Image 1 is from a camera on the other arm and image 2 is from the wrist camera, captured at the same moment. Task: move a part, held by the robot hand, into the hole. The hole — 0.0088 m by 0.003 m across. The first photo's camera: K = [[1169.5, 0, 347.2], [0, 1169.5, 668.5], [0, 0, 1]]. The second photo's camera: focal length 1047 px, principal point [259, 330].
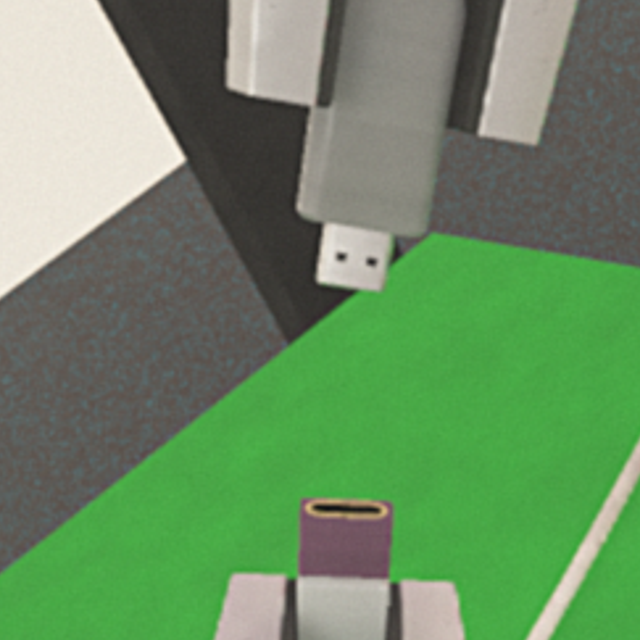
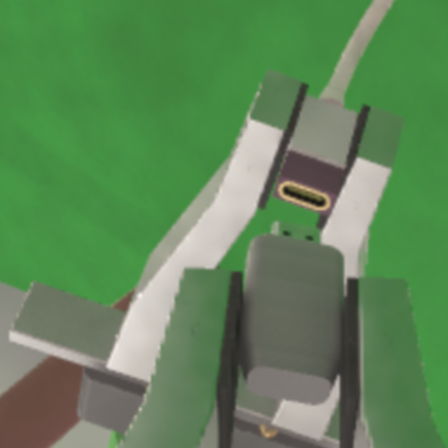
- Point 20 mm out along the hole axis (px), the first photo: [353, 347]
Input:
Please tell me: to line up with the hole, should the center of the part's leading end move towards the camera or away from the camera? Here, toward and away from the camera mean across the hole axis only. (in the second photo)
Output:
Away
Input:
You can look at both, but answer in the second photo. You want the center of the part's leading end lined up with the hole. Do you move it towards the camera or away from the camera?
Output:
Away
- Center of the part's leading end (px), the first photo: [351, 286]
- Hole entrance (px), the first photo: [346, 509]
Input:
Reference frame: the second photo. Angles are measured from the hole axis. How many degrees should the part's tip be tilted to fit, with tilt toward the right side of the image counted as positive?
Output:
8°
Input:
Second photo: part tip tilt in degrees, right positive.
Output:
-8
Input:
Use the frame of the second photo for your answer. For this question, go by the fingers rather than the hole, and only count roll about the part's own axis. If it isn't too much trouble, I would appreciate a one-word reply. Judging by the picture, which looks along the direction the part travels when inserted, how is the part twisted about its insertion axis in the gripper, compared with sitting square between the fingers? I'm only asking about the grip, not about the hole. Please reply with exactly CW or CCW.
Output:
CW
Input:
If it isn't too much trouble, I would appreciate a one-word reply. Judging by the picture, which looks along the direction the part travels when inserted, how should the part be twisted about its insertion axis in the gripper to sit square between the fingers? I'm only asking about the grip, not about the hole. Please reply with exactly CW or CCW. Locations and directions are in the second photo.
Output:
CCW
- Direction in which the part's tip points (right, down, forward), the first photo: [-0.16, 0.88, 0.45]
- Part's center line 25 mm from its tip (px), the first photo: [388, 53]
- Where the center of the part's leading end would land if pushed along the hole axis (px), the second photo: [321, 144]
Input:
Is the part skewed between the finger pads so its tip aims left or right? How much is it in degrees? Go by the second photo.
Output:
0°
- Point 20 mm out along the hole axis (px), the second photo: [283, 268]
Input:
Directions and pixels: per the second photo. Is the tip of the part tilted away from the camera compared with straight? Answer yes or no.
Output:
yes
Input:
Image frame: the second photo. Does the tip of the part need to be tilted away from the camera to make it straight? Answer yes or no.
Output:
no
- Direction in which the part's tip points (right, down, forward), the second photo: [0.06, -0.67, 0.74]
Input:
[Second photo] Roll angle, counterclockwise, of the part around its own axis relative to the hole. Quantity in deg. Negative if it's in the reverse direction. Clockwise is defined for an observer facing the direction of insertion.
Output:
4
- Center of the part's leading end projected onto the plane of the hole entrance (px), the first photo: [344, 466]
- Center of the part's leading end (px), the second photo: [297, 229]
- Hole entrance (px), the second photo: [304, 196]
